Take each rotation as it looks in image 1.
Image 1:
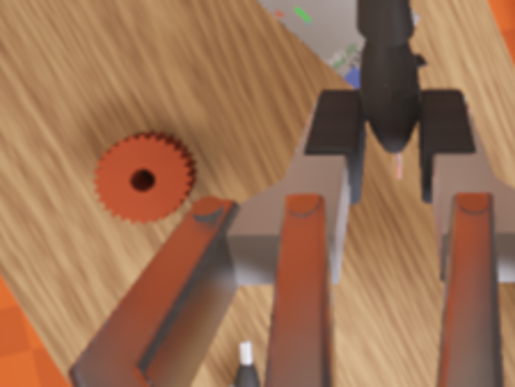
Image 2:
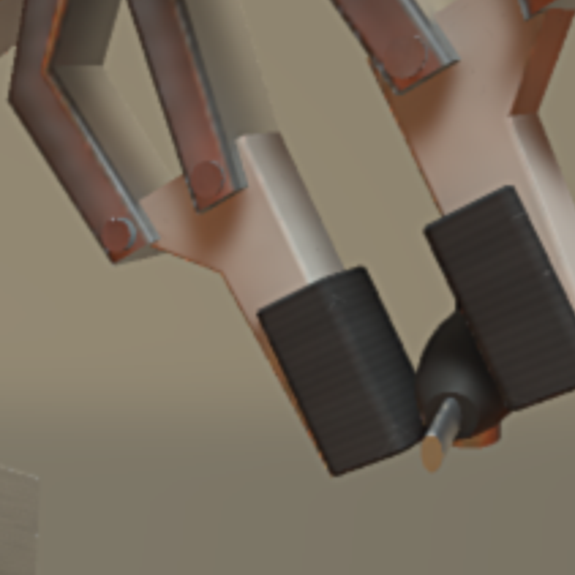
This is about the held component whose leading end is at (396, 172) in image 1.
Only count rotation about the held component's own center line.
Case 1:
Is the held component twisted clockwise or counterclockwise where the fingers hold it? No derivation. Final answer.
counterclockwise
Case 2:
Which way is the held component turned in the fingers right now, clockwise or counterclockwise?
counterclockwise
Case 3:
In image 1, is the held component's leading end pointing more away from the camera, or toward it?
away
